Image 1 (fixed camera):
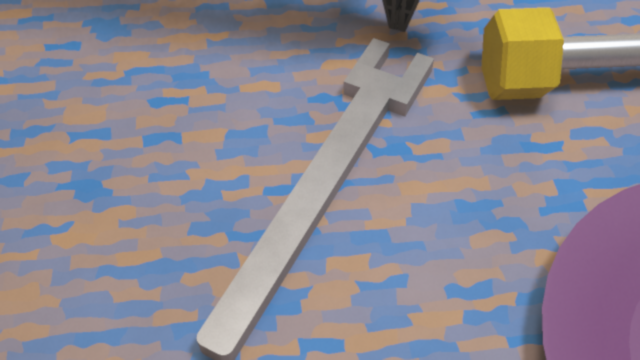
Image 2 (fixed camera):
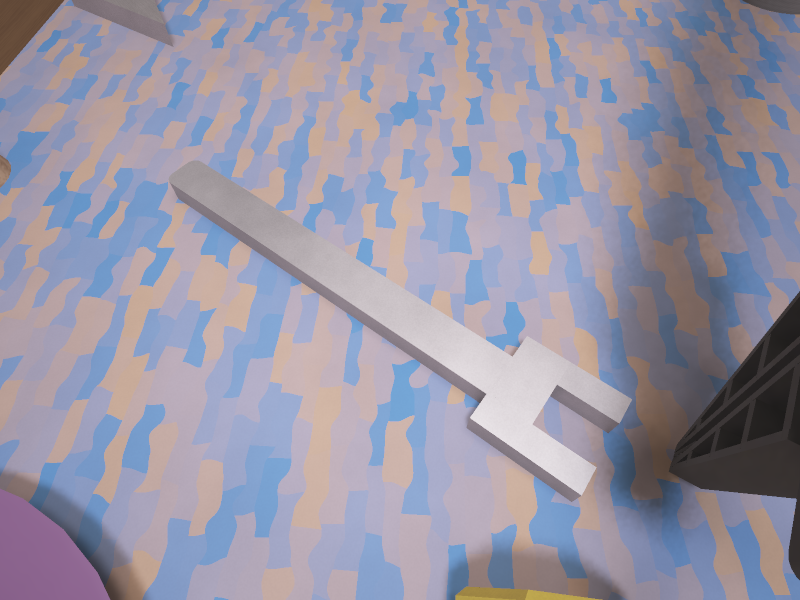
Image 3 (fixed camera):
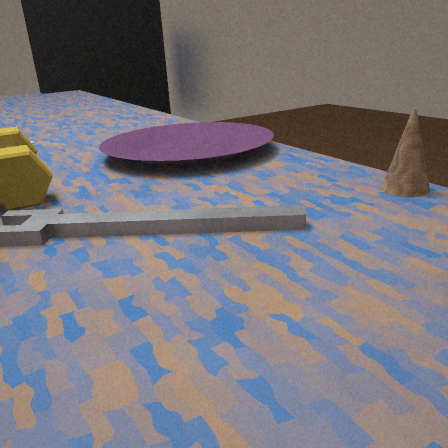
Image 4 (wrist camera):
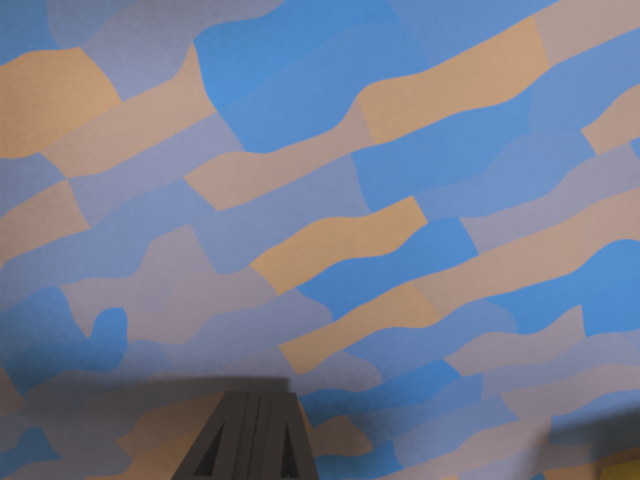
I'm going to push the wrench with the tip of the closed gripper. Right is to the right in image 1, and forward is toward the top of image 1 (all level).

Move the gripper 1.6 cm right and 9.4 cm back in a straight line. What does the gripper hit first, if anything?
The wrench
